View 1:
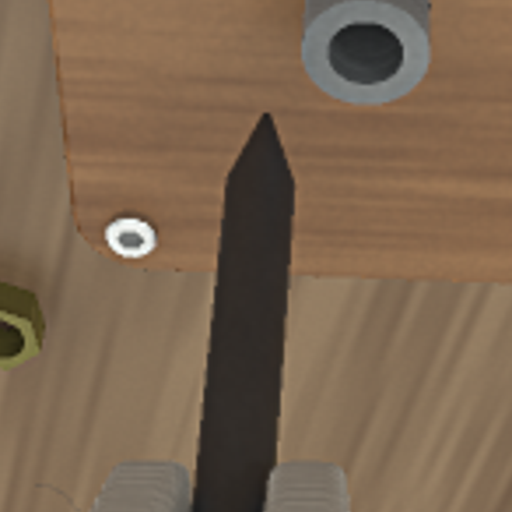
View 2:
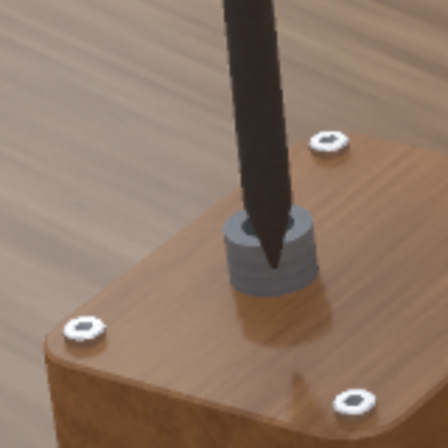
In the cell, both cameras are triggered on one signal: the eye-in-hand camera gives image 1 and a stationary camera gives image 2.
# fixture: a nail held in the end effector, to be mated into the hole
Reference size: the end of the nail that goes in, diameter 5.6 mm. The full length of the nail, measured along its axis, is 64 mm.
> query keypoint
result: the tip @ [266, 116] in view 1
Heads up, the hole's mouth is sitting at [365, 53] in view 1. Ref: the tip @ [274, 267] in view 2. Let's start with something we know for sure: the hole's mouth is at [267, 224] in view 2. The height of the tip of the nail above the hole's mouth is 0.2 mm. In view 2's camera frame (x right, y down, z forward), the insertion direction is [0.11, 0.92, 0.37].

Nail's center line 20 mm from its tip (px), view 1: [251, 289]
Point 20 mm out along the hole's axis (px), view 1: [359, 220]
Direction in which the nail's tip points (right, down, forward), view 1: [0.00, -0.75, 0.66]
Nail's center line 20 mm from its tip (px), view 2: [259, 111]
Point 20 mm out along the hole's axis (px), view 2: [248, 69]
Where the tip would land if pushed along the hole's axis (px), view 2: [274, 268]
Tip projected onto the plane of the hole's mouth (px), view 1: [266, 115]
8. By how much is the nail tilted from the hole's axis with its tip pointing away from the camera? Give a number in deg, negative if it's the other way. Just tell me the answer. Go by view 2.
1.0
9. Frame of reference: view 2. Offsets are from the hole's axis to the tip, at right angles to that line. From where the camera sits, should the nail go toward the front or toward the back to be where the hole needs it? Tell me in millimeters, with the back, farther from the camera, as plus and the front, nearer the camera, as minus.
+10.5 mm
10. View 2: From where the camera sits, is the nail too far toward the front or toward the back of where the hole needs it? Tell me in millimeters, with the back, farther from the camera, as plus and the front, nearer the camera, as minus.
-10.5 mm
